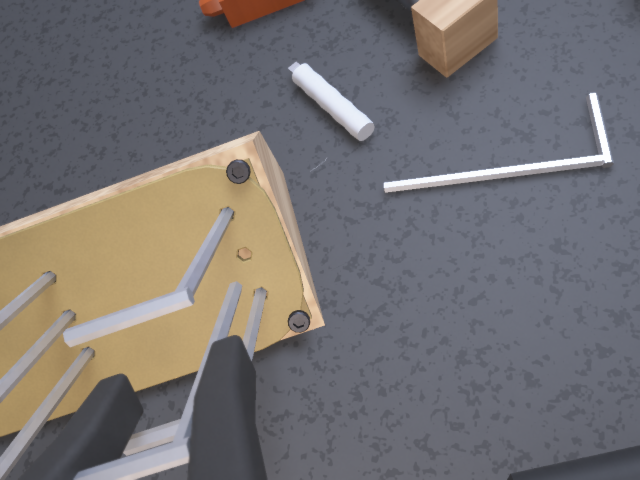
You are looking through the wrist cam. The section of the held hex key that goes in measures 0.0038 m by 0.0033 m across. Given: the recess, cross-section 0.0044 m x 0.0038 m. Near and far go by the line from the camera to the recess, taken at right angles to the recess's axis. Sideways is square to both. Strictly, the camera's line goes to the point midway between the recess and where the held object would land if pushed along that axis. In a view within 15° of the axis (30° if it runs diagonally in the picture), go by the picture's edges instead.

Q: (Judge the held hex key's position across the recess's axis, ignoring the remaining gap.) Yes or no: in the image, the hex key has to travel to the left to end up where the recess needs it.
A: Yes
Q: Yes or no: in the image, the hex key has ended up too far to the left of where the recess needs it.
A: No
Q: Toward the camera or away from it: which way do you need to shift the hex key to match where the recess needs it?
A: Toward
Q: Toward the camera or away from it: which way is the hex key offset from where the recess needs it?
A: Away
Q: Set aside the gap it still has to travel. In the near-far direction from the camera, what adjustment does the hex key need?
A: Move it nearer the camera.
